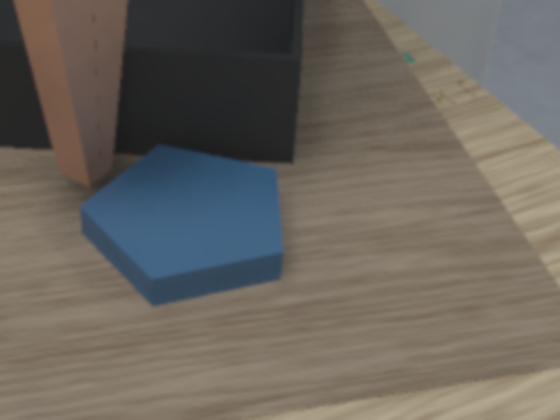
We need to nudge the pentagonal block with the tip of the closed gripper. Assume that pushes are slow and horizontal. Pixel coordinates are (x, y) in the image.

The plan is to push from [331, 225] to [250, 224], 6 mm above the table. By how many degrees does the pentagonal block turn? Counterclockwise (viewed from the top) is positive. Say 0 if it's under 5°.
0
